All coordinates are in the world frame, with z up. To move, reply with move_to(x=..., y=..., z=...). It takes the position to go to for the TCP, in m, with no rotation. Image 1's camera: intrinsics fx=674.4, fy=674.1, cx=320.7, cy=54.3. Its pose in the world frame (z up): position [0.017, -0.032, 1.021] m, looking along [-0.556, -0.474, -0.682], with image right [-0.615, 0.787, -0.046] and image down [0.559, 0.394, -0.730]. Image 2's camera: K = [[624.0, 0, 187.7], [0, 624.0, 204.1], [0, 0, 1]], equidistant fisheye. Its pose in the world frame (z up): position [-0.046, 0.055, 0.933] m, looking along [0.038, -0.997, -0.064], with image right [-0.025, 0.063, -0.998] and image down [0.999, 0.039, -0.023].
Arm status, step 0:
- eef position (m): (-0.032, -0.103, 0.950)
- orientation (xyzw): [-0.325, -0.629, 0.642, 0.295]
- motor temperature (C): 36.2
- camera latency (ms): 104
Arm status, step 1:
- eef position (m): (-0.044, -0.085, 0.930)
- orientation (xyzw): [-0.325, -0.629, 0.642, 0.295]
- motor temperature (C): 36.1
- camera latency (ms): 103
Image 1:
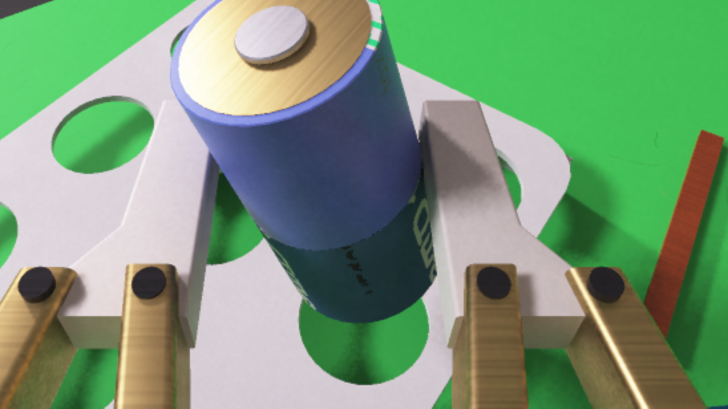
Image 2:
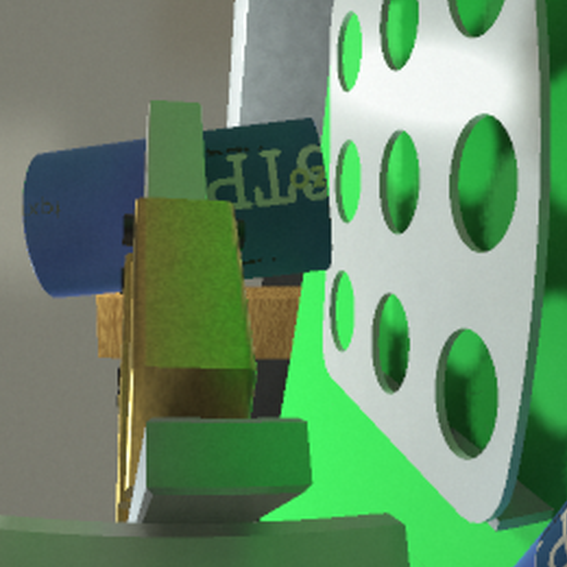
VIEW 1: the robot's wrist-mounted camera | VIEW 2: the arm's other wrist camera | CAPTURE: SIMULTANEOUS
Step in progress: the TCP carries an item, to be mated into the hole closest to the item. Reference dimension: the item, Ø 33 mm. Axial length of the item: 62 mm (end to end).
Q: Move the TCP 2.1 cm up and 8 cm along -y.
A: move_to(x=-0.044, y=-0.165, z=0.951)
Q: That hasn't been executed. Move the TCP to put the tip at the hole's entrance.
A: move_to(x=-0.048, y=-0.088, z=0.888)
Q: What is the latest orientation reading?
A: [-0.325, -0.629, 0.642, 0.295]
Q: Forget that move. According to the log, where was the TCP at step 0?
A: (-0.032, -0.103, 0.950)
